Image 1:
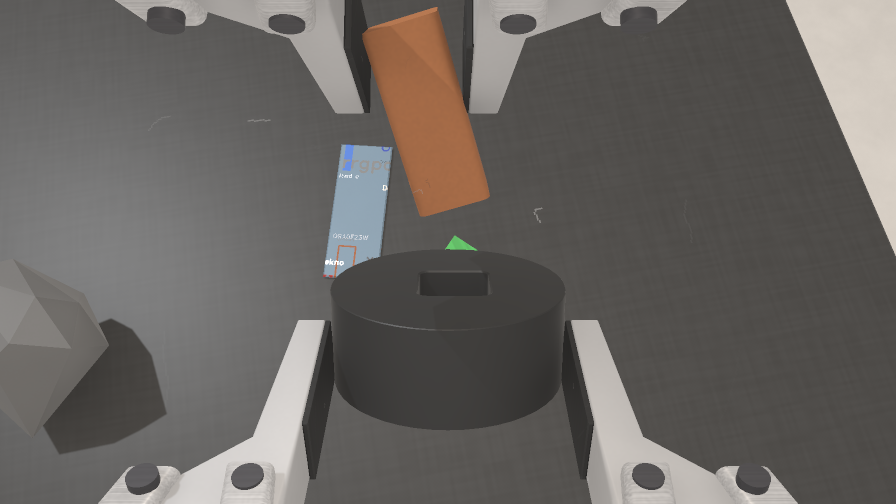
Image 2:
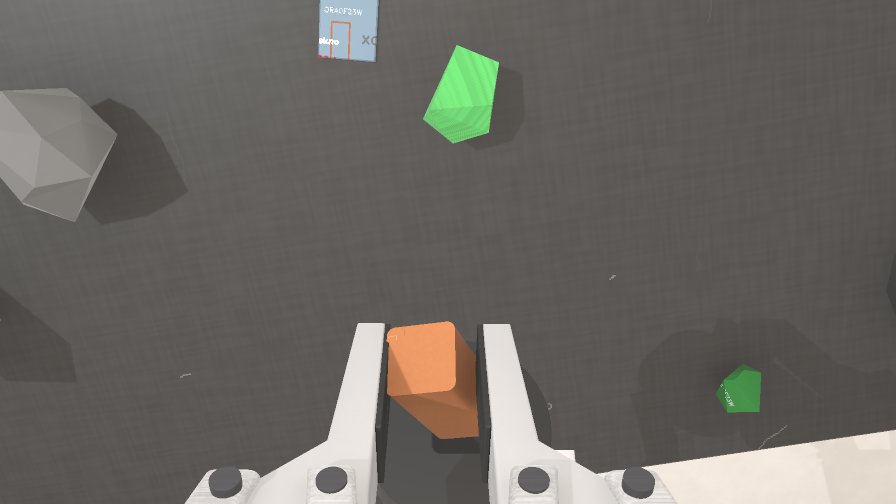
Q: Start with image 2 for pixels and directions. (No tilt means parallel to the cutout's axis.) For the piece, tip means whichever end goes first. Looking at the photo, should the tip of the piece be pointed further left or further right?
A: It should be pointed further left.
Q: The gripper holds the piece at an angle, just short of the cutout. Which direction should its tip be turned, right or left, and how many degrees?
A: Left, 16 degrees
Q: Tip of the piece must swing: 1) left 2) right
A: 1
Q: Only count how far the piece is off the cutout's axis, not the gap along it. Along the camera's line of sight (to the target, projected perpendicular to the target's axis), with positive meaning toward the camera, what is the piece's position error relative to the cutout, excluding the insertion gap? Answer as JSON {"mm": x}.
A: {"mm": 2.3}
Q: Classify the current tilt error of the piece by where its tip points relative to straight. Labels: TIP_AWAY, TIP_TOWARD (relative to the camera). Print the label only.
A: TIP_AWAY
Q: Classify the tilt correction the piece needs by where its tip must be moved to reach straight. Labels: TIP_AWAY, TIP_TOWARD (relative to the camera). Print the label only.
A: TIP_TOWARD
